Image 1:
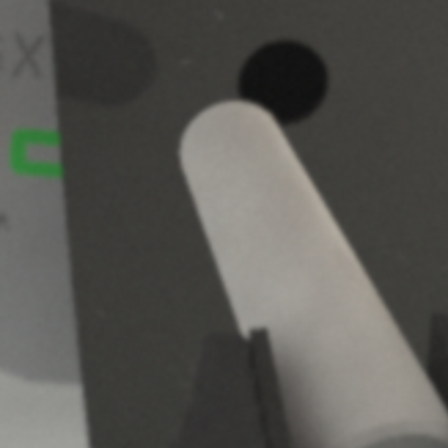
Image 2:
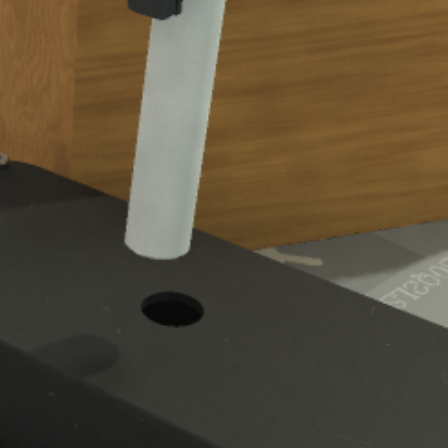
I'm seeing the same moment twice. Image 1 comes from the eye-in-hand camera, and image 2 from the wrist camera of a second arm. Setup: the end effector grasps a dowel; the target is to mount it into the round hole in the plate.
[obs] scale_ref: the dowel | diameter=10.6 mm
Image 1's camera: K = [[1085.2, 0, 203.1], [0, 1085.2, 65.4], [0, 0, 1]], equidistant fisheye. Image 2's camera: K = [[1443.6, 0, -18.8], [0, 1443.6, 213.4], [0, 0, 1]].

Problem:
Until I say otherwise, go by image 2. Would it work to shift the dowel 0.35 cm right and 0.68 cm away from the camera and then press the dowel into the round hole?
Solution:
Not yet. Tilt the dowel's back end 3 degrees left and 5 degrees towards the camera, pivoting on its tip. Then make that move, and slide it straight in.
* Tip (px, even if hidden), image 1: [230, 147]
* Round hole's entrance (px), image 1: [283, 83]
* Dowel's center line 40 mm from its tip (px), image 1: [334, 367]
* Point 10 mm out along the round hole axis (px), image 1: [295, 115]
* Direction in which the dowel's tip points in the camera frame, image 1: [-0.16, -0.32, 0.93]
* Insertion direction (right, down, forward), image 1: [-0.06, -0.34, 0.94]
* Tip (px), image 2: [156, 246]
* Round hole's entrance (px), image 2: [172, 309]
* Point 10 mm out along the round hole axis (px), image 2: [176, 259]
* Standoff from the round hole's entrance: 1.64 cm
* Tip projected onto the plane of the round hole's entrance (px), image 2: [149, 329]
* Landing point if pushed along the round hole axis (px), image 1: [218, 90]
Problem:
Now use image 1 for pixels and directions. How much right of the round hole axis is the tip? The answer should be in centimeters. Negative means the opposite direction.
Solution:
-0.75
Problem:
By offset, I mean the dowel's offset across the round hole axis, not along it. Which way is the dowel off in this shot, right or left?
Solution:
It's off to the left.
